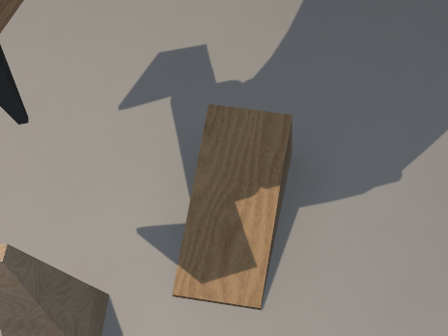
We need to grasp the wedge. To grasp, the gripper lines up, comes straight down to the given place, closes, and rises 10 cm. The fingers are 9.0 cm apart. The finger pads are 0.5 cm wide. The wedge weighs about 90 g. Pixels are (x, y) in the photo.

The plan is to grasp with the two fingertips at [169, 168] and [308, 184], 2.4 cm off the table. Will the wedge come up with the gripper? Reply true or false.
true
